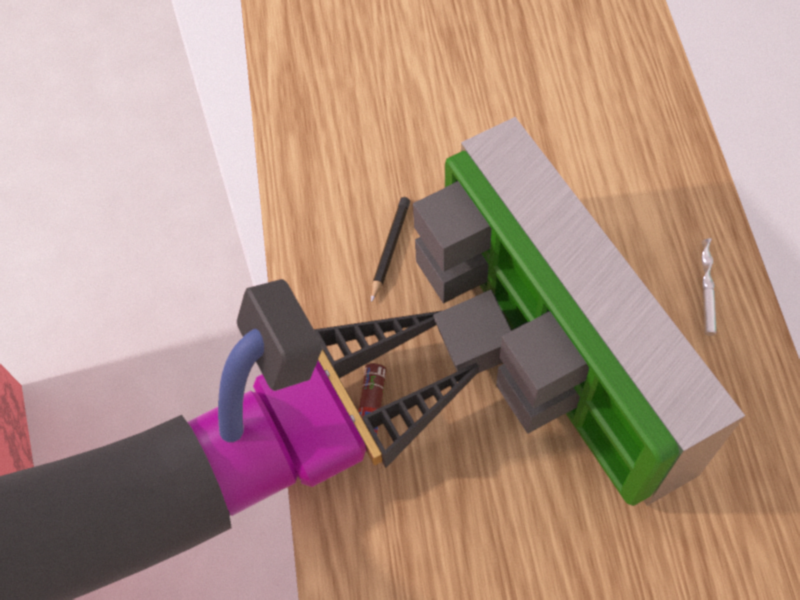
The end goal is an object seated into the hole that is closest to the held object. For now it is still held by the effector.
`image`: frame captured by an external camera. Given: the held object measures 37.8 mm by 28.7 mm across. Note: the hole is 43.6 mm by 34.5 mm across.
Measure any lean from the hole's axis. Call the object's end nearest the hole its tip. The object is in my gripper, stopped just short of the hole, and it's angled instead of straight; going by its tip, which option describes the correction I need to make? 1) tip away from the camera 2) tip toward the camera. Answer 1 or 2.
1
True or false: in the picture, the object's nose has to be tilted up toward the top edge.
True
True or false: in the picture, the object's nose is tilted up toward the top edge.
False
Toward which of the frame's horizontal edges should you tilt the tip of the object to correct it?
Toward the top edge
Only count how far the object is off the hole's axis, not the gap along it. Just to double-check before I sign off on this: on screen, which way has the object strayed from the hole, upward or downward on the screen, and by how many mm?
Downward, 4 mm
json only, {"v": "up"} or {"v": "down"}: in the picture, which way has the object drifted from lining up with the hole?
{"v": "down"}
